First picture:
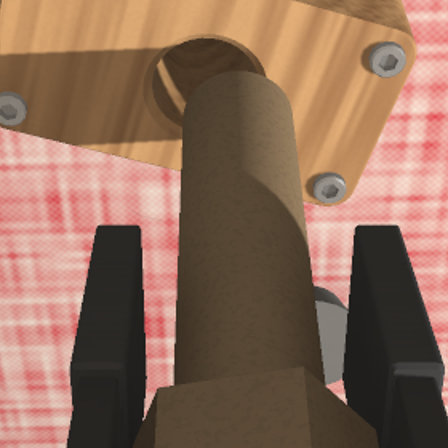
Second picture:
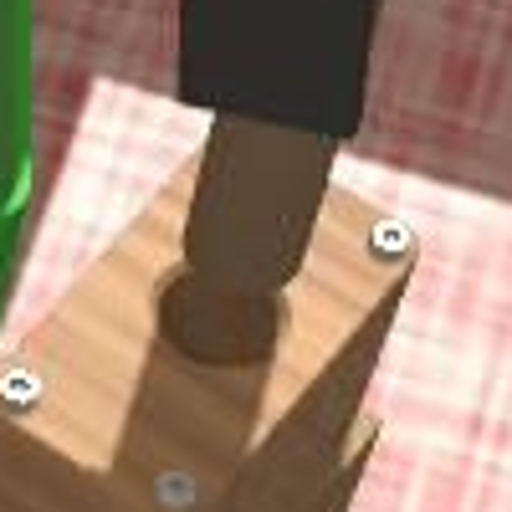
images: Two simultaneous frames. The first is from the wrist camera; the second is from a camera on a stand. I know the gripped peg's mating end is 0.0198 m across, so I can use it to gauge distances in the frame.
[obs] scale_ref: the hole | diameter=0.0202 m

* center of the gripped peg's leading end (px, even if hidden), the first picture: [237, 116]
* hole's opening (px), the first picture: [205, 90]
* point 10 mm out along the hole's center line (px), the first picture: [205, 119]
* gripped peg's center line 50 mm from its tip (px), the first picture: [245, 294]
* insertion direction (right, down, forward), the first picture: [0.00, -0.64, 0.77]
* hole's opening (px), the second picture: [220, 311]
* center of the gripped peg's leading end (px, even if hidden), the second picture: [241, 250]
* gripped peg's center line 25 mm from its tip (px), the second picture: [270, 150]
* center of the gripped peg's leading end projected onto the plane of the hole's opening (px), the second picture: [231, 284]
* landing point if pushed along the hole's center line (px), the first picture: [236, 91]
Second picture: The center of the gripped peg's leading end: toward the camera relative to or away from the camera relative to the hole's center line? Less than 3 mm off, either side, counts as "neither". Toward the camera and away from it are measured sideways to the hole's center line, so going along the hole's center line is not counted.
away
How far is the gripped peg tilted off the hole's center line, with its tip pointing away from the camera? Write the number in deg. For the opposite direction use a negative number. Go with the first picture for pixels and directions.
+1
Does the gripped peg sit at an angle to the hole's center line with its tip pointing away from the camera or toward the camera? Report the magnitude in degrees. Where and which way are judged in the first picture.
away, 1 degree
